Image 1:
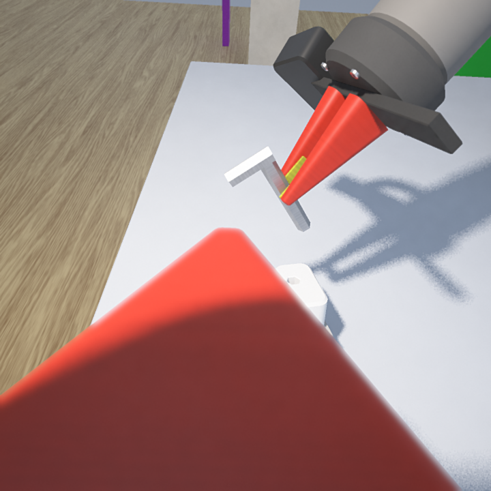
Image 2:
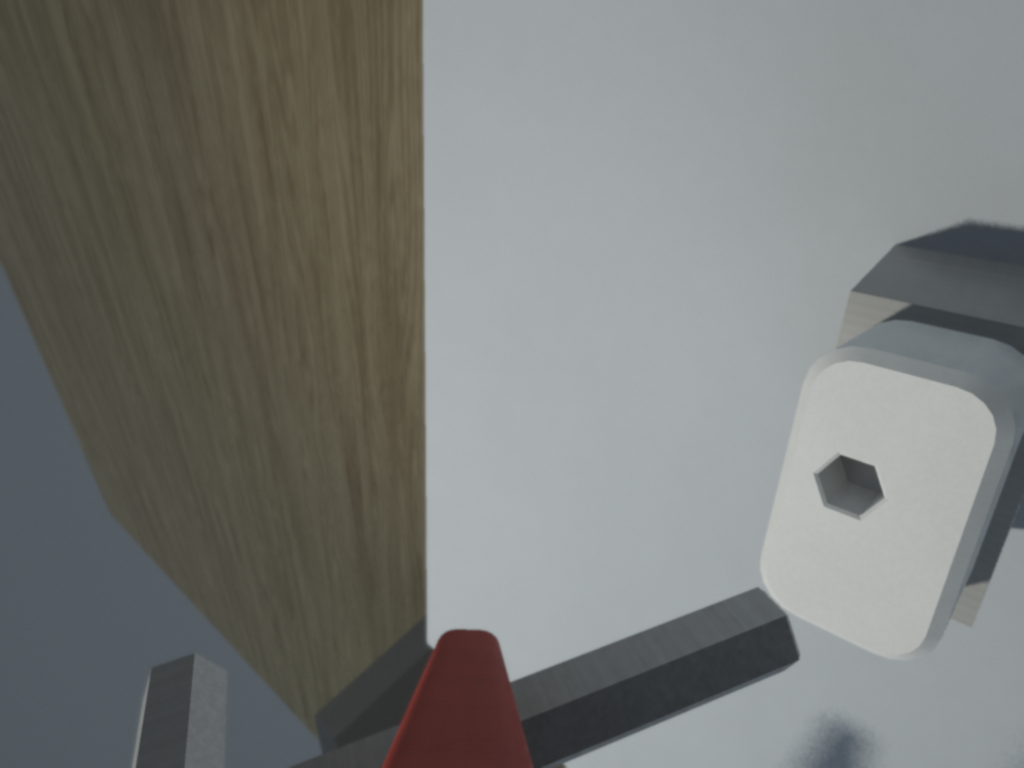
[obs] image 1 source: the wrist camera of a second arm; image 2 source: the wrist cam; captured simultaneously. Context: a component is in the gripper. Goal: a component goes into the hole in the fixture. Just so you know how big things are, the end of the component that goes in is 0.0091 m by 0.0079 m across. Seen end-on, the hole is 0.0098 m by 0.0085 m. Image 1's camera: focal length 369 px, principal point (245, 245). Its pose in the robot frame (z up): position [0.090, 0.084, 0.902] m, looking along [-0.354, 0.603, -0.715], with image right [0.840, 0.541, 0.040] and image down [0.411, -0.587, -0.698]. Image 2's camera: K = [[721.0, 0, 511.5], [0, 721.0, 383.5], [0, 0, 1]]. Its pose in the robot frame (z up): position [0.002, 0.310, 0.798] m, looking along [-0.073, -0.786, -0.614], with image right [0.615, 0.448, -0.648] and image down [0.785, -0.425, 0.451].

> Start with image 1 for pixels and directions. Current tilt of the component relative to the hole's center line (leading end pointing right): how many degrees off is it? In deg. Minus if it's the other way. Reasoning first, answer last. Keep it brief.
Leading end at (304, 226)
50 mm back along its center line: (272, 173)
If it were straight, that would be at (311, 148)
The difference has a component of 35.6 px left
At about 1.83 px/mm, that's 35.6 / 1.83 = 19.5 mm
Its tail end leans asin(19.5 / 50) = 23° that way, so its leading end points right
Answer: 23
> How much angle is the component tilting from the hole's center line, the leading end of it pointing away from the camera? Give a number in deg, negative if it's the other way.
26
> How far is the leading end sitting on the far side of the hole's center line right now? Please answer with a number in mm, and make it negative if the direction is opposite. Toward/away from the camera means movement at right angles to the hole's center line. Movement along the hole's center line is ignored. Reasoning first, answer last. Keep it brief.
Image 1: leading end at (304, 226), hole at (293, 280)
Image 2: leading end at (775, 627), hole at (849, 486)
Let g be the gap along the axis, d the offset away from image 1's camera, and s the offset to the right in image 1
s ≈ 4.3 mm
In image 1 it looks 34.2 mm out along the axis: 0.81 g + 0.59 d - 0.01 s = 34.2
In image 2 it looks 16.2 mm out along the axis: 0.44 g - 0.9 d - 0.05 s = 16.2
Solving: g = 41.0 mm, d = 1.8 mm
Answer: 1.8
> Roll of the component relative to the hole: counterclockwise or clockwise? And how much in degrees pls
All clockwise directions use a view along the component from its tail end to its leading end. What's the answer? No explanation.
Counterclockwise, 3 degrees
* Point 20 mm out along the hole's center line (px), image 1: (295, 255)
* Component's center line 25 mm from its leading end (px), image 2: (556, 715)
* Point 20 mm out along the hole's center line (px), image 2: (802, 535)
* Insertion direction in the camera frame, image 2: [0.65, -0.22, 0.73]
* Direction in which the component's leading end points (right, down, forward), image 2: [0.94, -0.27, 0.22]
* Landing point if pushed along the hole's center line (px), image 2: (882, 496)
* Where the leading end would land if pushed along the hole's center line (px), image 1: (299, 279)
